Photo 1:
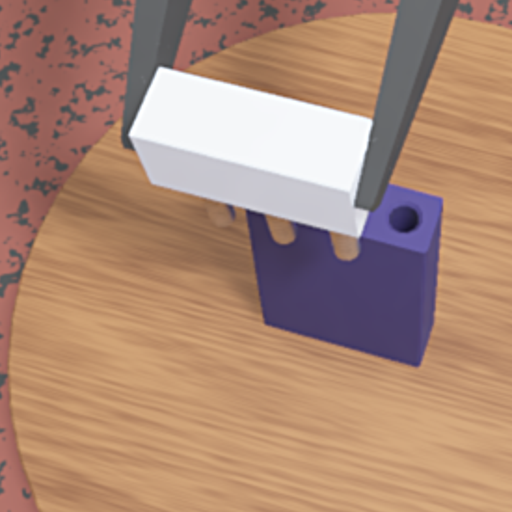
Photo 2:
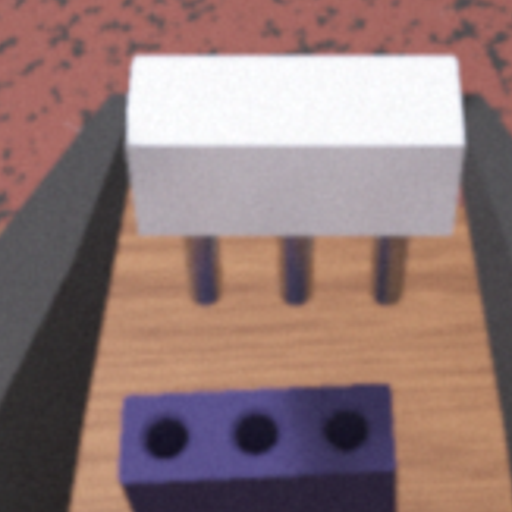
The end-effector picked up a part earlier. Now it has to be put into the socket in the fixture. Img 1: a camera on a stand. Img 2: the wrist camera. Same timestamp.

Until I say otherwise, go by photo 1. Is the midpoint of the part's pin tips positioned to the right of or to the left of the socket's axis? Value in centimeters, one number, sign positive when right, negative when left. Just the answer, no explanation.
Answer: -1.14
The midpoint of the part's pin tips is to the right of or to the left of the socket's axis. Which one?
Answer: left
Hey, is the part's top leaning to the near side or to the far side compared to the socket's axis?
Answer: near side
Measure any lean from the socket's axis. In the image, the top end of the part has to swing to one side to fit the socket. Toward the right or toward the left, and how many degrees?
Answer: Toward the right, 5°
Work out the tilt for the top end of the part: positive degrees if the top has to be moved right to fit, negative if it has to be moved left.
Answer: +5°
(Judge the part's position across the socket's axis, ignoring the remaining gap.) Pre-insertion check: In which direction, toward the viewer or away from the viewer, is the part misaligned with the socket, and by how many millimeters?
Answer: Toward the viewer, 11.3 mm
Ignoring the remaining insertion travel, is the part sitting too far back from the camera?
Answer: No.
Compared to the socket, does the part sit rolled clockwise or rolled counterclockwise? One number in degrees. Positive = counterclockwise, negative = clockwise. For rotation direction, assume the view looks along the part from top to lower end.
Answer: -1
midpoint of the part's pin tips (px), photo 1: (284, 231)
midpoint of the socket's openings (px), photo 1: (343, 201)
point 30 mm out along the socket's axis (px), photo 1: (340, 118)
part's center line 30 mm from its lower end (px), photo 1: (259, 153)
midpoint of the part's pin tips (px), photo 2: (296, 291)
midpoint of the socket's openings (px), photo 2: (256, 431)
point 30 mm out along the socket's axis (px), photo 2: (233, 321)
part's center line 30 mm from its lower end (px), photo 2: (295, 148)
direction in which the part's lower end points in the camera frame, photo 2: [0.00, 0.66, 0.75]
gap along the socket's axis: 1.08 cm
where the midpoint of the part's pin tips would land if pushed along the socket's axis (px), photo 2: (301, 330)
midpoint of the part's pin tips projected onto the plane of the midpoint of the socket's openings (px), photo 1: (287, 258)
